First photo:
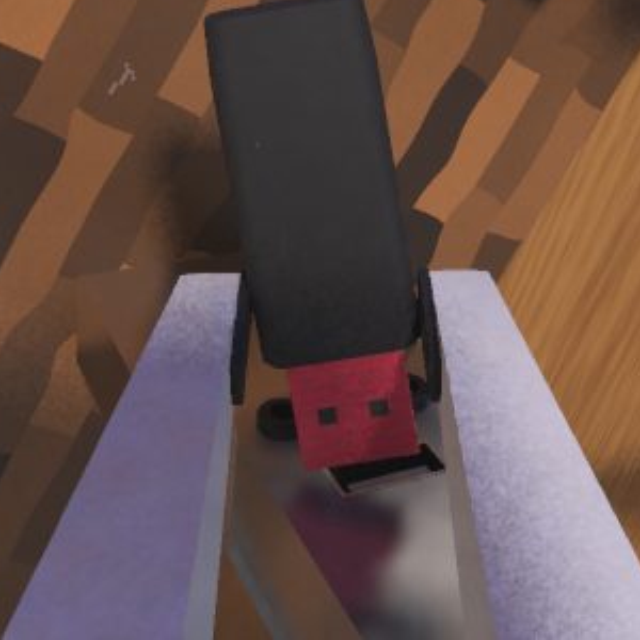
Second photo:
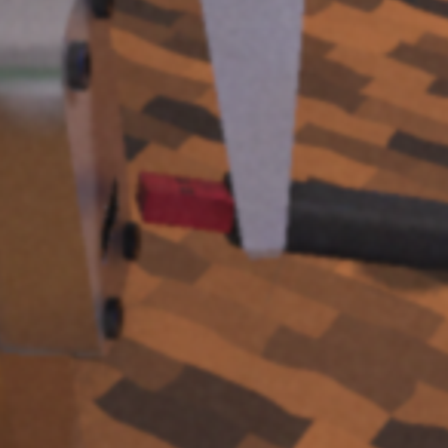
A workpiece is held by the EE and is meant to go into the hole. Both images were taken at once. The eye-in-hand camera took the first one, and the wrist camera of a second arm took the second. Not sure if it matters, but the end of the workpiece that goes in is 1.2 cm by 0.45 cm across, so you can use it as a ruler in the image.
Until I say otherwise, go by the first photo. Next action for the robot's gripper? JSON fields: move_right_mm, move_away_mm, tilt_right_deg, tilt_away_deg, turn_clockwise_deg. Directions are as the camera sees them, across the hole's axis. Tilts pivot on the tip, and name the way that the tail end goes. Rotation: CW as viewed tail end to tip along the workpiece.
{"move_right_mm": 2.8, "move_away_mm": 2.9, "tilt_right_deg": 16, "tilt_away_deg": -8, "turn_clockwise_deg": -25}

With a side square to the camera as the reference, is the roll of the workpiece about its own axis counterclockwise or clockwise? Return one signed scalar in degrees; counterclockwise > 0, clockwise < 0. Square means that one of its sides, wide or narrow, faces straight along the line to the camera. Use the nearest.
-3

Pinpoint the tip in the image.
(361, 452)

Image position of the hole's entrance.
(386, 467)

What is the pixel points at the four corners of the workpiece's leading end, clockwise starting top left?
(305, 451), (417, 433), (420, 454), (304, 472)

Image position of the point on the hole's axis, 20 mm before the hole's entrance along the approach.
(407, 303)

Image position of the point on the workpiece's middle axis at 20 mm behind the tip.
(329, 271)

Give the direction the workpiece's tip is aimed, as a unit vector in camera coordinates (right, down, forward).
[0.16, 0.97, 0.17]

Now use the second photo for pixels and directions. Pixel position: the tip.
(140, 195)

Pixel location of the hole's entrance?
(109, 219)

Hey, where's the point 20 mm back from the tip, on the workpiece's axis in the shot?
(283, 214)

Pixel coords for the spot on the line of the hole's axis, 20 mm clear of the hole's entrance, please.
(259, 223)

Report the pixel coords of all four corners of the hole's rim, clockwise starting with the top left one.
(115, 177), (118, 204), (103, 263), (99, 235)

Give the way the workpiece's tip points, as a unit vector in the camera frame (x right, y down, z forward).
[-0.94, -0.13, -0.30]

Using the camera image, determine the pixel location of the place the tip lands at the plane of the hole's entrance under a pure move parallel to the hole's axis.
(113, 195)

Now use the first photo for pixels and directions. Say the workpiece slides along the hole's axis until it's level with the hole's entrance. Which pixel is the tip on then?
(358, 481)

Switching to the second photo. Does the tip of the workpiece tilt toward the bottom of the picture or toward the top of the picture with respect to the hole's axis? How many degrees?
6° up

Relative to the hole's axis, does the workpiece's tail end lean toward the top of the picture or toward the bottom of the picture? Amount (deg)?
6° down
